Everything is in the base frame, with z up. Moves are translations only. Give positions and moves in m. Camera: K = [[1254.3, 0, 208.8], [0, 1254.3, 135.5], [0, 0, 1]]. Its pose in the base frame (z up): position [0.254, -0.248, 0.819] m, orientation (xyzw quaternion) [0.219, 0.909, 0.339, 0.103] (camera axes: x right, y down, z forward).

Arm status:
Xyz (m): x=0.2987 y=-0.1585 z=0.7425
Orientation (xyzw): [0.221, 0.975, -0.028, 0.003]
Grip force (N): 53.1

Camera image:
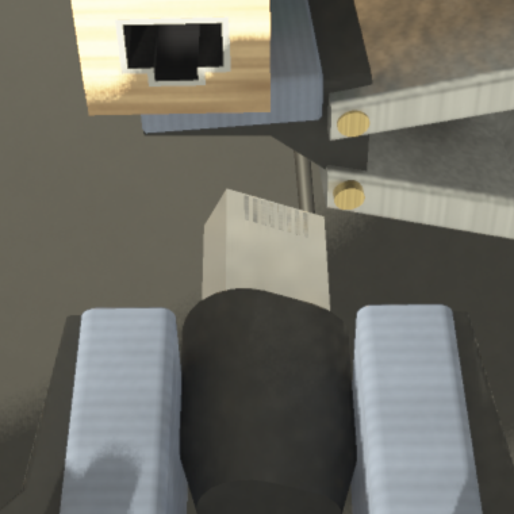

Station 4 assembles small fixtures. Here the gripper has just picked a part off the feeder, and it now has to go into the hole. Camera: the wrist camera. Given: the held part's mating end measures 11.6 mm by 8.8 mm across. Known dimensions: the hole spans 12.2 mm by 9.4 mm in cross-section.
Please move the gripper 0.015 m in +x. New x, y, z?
x=0.3137 y=-0.1585 z=0.7425

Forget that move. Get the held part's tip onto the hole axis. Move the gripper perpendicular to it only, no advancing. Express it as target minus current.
x=0.0082 y=-0.0078 z=0.0004
